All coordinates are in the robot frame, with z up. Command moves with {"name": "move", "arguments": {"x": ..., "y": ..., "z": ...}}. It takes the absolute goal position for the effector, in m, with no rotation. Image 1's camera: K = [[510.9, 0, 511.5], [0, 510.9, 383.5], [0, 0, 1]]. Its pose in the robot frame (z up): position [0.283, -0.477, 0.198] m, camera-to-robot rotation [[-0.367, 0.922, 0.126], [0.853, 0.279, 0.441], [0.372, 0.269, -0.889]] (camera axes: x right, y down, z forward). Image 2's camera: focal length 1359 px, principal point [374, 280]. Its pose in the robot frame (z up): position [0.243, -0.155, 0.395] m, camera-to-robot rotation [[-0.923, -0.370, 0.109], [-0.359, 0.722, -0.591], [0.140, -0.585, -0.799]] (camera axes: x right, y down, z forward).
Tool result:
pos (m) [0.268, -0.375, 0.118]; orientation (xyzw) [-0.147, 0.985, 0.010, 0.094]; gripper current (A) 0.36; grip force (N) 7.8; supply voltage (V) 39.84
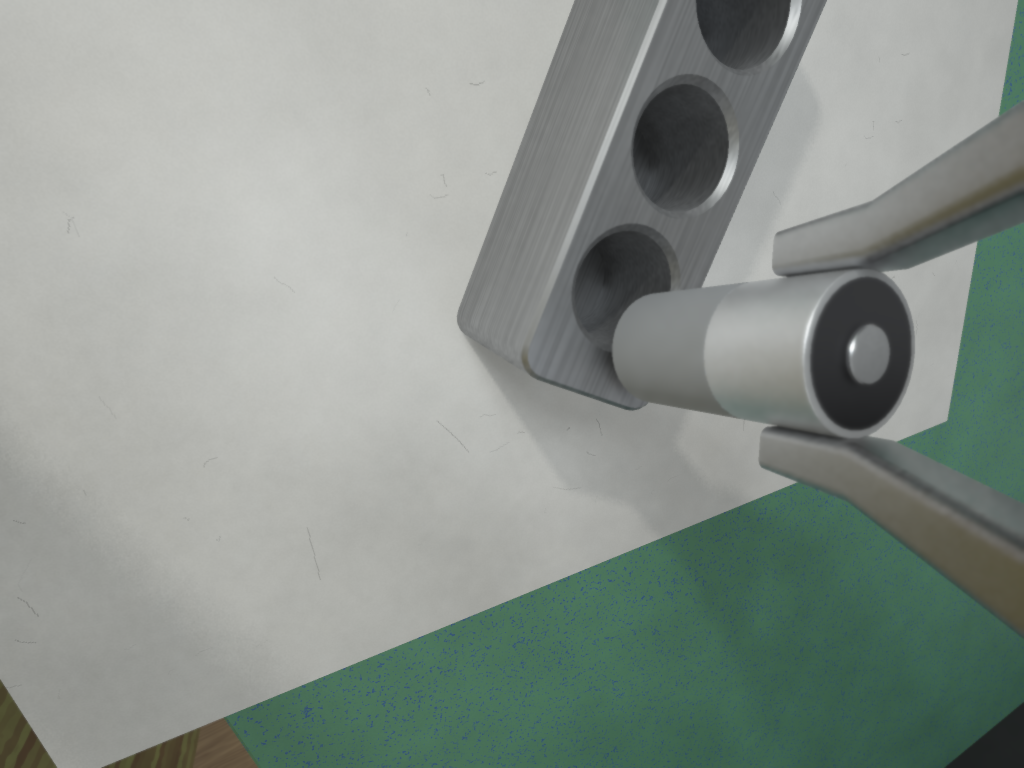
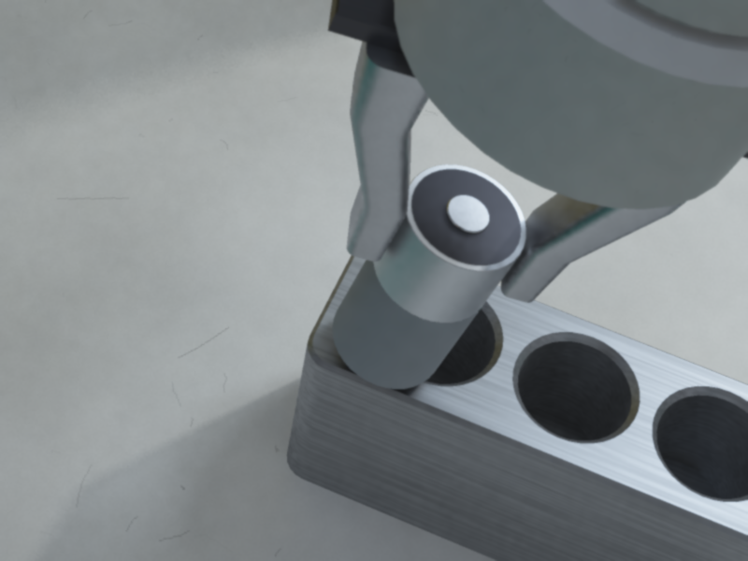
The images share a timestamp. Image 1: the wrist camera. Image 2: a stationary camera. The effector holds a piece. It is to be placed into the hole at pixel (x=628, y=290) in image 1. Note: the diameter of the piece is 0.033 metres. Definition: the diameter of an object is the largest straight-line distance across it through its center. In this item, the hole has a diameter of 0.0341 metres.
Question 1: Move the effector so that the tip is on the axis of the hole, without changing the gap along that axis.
{"name": "move", "arguments": {"x": 0.255, "y": -0.389, "z": 0.118}}
